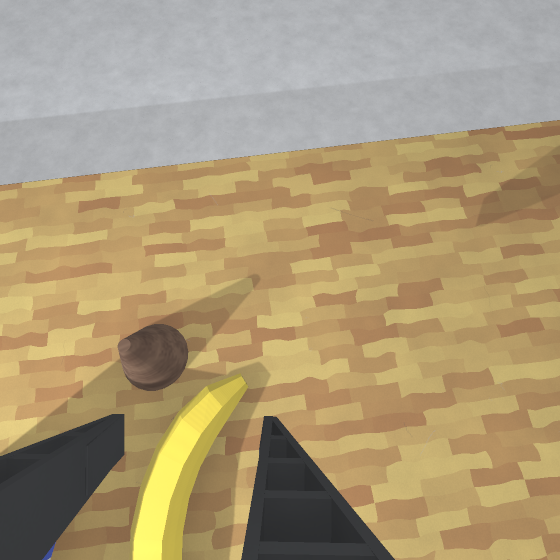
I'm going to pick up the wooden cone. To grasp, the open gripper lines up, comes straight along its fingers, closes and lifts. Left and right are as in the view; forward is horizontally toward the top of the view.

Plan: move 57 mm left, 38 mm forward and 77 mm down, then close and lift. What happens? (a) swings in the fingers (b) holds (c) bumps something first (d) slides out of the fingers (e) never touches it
b

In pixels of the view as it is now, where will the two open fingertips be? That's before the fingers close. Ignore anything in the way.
(93, 349) and (171, 350)

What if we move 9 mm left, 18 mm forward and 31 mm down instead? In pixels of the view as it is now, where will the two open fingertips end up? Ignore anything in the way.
(142, 380) and (247, 382)

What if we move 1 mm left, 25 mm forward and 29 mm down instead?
(160, 364) and (265, 366)
